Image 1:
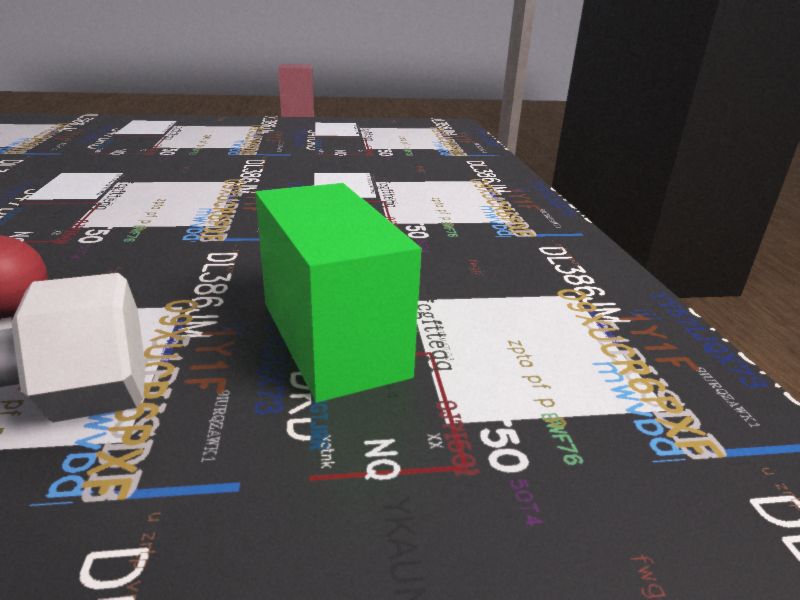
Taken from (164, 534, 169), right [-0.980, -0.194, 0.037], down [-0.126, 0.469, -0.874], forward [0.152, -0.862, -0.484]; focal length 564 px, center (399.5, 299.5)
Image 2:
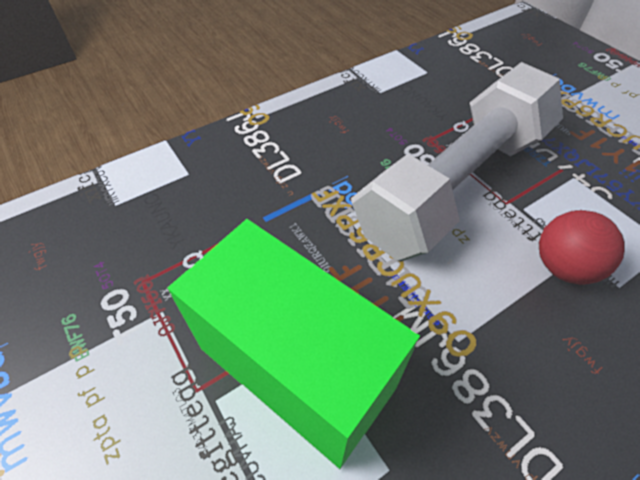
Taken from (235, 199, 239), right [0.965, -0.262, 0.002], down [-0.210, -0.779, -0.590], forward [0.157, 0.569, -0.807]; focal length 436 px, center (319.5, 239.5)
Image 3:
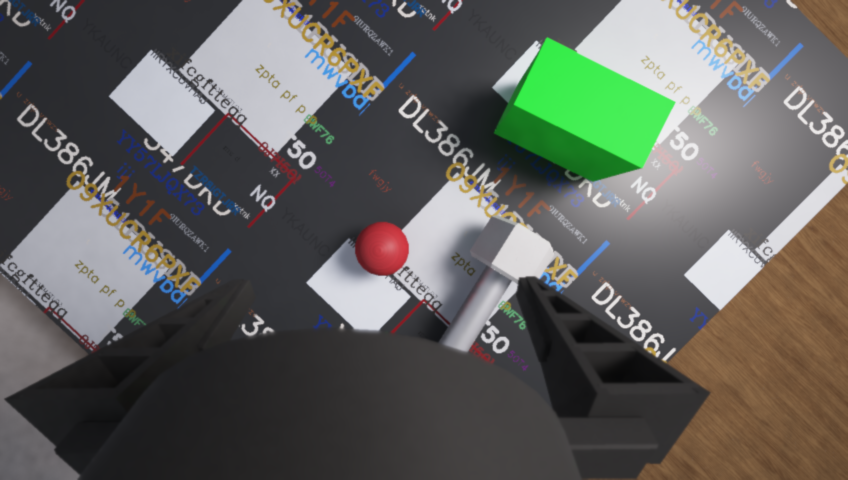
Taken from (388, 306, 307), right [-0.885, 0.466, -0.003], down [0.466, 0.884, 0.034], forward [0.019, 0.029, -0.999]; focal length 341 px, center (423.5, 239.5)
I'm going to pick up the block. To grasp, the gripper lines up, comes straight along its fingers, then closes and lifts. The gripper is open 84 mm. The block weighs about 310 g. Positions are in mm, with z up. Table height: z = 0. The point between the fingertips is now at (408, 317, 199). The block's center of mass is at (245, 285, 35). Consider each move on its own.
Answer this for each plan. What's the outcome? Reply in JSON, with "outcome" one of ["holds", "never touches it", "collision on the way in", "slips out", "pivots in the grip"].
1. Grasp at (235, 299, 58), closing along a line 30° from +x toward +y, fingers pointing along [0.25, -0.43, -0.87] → {"outcome": "holds"}
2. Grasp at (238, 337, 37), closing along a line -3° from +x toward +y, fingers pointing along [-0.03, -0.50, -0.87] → {"outcome": "slips out"}
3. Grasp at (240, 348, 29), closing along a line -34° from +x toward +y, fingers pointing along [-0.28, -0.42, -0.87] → {"outcome": "never touches it"}
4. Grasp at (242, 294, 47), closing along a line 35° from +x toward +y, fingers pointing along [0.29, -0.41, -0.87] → {"outcome": "holds"}
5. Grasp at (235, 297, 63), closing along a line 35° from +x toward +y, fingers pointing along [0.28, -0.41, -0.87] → {"outcome": "holds"}
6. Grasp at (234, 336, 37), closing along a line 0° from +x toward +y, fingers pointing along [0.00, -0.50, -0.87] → {"outcome": "slips out"}
